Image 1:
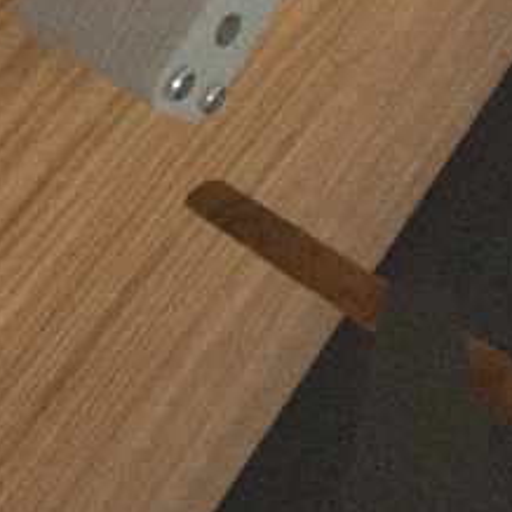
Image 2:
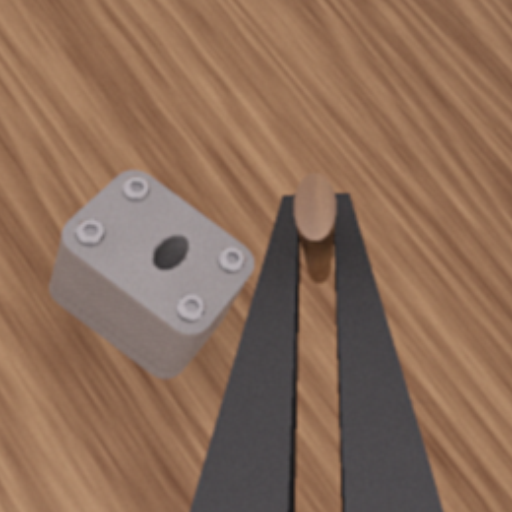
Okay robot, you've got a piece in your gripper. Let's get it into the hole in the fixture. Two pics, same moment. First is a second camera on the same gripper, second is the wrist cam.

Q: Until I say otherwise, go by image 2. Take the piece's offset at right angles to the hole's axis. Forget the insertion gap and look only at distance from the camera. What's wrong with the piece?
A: Too far from the camera.
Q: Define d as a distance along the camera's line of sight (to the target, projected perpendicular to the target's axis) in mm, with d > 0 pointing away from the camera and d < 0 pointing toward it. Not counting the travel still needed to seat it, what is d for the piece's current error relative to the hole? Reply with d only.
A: 12.3
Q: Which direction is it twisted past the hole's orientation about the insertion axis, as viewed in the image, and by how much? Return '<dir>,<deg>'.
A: counterclockwise,36.7
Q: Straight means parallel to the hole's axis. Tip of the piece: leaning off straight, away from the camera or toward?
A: Away
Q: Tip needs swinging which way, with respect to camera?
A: Toward the camera.
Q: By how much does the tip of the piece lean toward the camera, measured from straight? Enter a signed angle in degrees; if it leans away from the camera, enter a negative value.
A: -28.6°
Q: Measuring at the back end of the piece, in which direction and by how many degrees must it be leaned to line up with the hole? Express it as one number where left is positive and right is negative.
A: -7.3°
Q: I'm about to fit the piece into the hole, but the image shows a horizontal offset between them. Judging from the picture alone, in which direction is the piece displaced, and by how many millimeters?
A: Right, 30.5 mm.
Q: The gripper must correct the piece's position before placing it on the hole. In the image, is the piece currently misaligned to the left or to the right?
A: To the right
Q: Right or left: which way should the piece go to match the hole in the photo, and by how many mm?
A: Left, 30.5 mm
